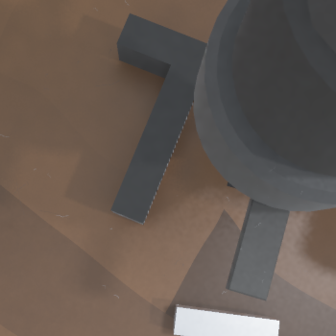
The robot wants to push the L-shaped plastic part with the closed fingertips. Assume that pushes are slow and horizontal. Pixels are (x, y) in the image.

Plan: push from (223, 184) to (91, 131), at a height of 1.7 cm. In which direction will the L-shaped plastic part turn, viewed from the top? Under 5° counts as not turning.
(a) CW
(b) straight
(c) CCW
a
